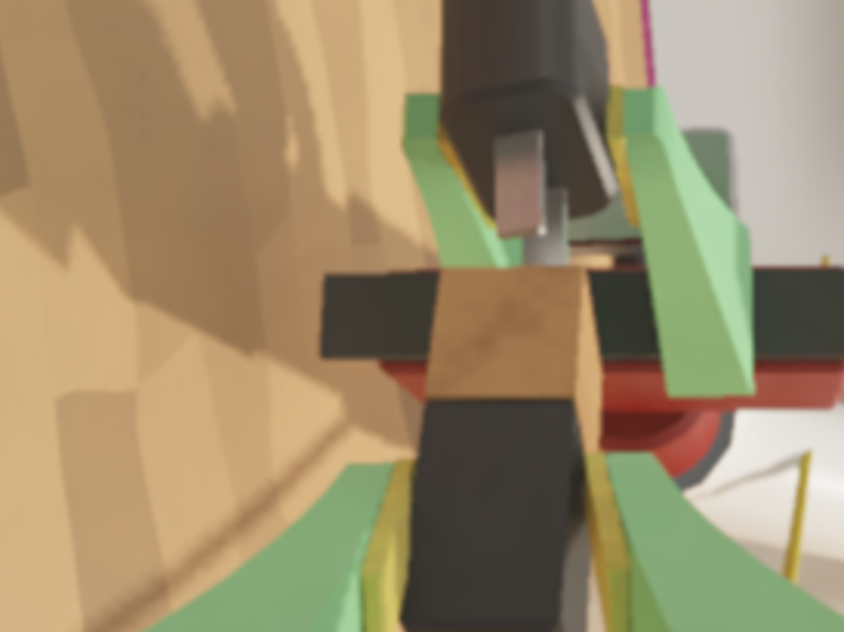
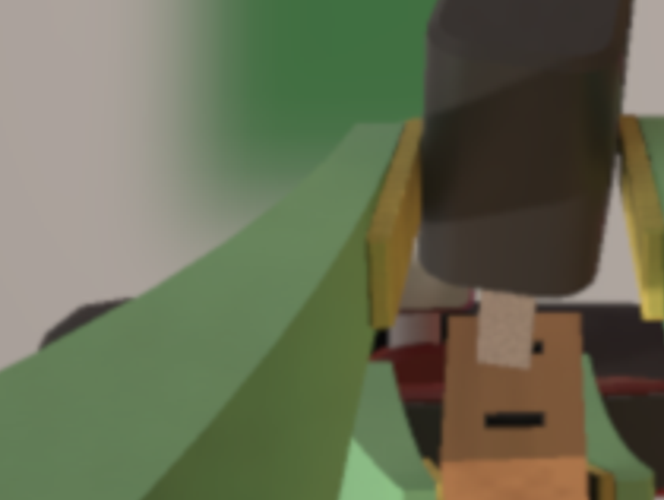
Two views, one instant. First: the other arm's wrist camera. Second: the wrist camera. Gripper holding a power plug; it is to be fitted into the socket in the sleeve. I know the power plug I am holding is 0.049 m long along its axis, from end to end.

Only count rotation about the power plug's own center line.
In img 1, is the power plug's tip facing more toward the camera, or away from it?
Toward

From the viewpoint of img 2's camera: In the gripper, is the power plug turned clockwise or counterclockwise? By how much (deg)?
Clockwise, 9 degrees

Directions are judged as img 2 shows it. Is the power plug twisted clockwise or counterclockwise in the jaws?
Clockwise

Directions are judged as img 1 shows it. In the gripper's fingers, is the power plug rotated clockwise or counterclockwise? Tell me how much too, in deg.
Counterclockwise, 9 degrees

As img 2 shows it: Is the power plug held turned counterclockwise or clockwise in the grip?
Clockwise
